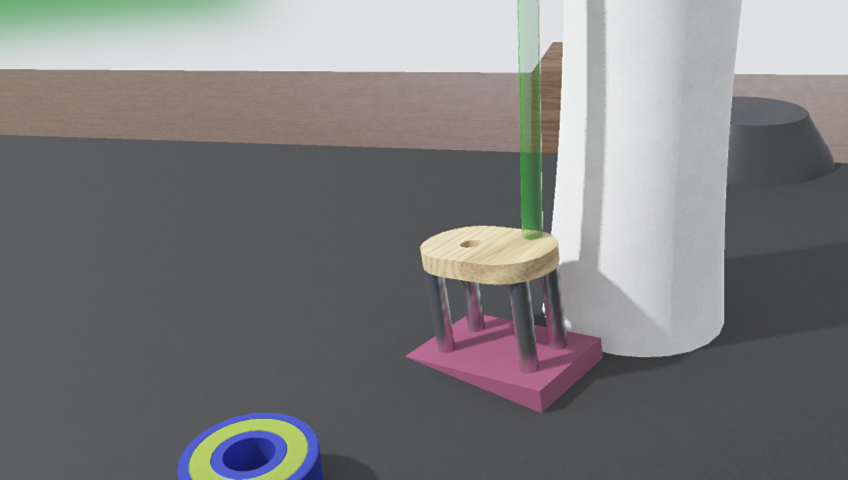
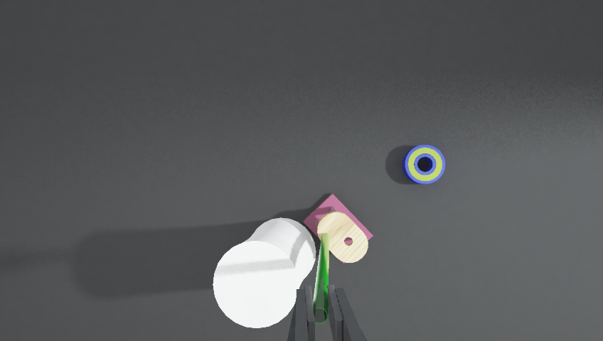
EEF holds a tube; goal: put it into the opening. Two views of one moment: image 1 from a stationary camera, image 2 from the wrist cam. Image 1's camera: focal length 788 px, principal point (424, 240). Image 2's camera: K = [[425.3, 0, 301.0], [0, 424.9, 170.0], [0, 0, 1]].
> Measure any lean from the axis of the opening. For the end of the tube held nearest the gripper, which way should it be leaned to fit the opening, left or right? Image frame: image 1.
left

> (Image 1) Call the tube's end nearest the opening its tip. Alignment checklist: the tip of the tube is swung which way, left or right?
left

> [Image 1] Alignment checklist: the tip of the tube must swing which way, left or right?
right

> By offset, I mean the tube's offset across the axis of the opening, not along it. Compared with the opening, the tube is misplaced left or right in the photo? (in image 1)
Right

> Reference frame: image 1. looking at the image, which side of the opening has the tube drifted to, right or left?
right

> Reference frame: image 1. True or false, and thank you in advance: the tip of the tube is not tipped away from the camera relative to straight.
False

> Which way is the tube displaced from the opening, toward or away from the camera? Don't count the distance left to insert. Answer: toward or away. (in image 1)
toward

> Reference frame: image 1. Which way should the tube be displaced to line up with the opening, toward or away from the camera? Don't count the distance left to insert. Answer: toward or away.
away
